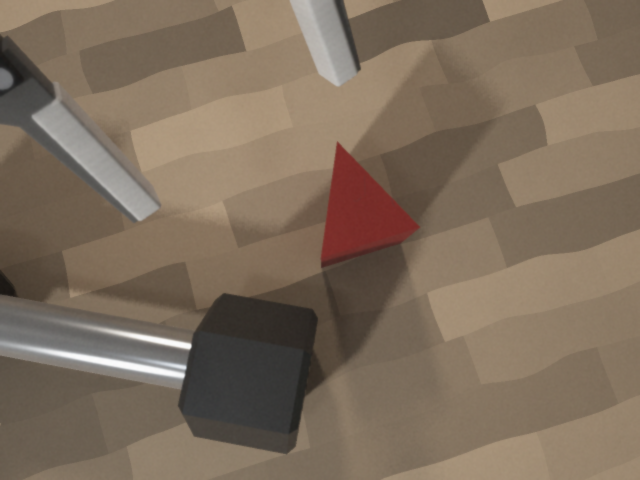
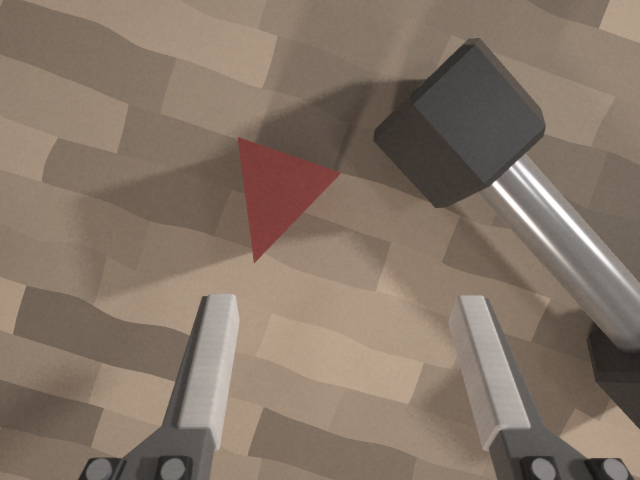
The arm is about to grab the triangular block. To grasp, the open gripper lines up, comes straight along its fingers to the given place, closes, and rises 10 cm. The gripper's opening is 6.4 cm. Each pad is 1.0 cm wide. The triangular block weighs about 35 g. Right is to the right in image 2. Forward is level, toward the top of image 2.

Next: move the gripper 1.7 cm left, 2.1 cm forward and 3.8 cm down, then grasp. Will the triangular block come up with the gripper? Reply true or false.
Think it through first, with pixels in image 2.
Open fingertips: (208, 225) and (378, 227)
Their height above the table: 4.4 cm
Way in: clear.
The fingers overlap it by 0.4 cm from their tips.
They meet a corner or a slope.
That's too steep for friction to hold.
Answer: false

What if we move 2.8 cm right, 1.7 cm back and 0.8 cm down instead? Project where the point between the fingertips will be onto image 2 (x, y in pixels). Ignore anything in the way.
(431, 353)

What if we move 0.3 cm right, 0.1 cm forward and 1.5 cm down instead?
(349, 292)

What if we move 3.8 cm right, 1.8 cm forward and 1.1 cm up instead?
(489, 253)

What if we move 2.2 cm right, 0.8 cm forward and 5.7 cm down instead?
(387, 252)

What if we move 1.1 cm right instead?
(380, 308)

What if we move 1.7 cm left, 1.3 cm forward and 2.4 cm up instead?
(283, 282)

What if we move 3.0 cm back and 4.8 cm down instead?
(336, 348)
